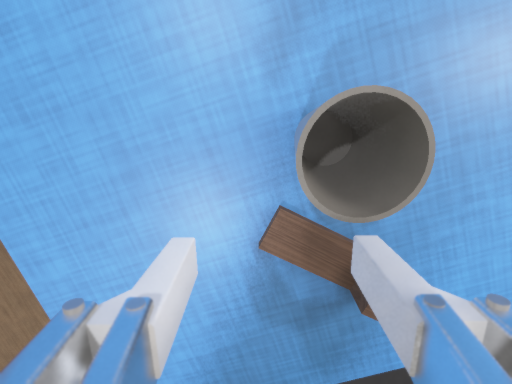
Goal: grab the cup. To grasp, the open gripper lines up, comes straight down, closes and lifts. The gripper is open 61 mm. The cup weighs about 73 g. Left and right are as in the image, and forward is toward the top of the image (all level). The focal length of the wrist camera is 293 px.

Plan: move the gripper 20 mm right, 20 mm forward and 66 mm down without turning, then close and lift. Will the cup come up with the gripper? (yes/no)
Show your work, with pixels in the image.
Open fingertips: (250, 170) and (354, 169)
Their height above the table: 98 mm
Way in: clear.
The fingers overlap it by 6 mm from their tips.
Width at the pads: 6 mm
Once gripped, the pads press on it about 5° from head-on.
Weight: about 73 g
Center of mass: (339, 146), 36 mm horizontally from the middle of where it's gripped
The pads can hold that.
Answer: yes
